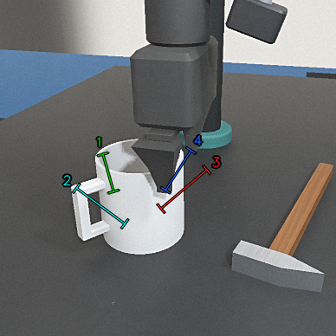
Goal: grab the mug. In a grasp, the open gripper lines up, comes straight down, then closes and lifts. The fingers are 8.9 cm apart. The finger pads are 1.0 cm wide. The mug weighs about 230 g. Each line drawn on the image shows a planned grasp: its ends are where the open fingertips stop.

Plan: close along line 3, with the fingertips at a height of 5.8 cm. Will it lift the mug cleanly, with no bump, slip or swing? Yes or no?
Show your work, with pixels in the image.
Open fingertips: [161, 208] and [206, 169]
Way in: clear.
The fingers overlap it by 2.8 cm from their tips.
They only catch its edge, so the first finger pushes it aside.
Answer: No
